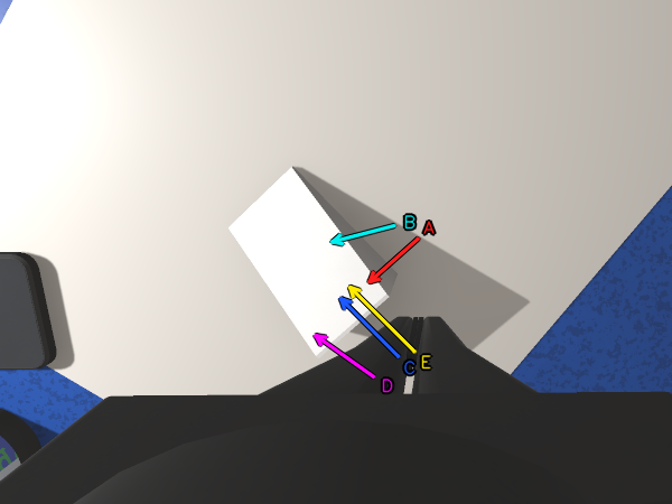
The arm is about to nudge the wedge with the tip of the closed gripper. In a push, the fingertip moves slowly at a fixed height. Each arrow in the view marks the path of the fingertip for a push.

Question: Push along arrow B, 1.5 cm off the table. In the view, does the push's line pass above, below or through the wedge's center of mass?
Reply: Above it

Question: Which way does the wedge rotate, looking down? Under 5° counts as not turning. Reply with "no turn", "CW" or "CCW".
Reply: CCW
